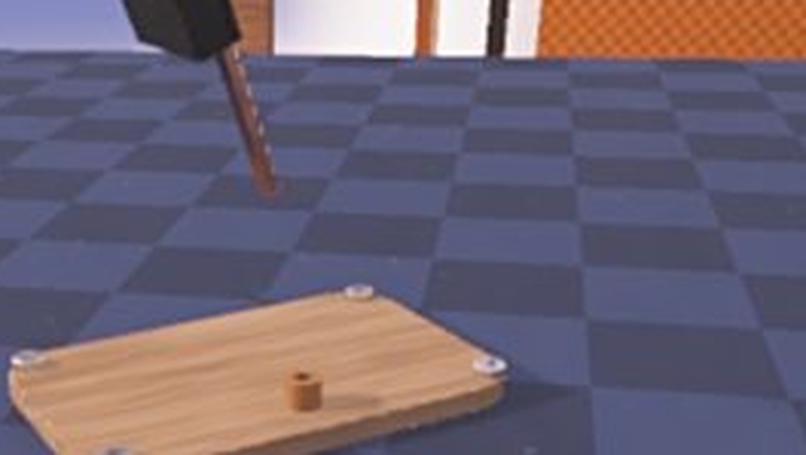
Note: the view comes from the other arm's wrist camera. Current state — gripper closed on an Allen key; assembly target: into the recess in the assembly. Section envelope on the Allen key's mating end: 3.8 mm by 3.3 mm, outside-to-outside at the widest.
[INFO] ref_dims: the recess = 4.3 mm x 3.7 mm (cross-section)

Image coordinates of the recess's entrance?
(303, 376)
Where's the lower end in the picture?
(270, 190)
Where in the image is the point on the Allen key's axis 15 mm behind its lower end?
(243, 108)
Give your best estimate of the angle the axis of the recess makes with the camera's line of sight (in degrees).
66.3
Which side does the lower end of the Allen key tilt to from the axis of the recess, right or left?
right
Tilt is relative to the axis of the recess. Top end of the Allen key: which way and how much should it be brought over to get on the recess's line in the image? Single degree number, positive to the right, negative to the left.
16.6°
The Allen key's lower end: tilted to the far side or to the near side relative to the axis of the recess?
far side
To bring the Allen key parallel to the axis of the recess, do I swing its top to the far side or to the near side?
far side
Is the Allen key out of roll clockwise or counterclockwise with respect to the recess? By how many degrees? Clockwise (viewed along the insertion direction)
Unclear from this view: somewhere between 16.0° clockwise and 48.0° counterclockwise. A closer look or another angle would help.
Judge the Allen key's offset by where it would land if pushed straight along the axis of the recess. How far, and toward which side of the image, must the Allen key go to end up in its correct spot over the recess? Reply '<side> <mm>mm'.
right 6.0mm
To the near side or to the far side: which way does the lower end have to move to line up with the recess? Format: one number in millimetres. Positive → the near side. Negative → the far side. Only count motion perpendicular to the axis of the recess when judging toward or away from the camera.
1.2
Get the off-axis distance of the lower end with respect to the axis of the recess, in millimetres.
6.1
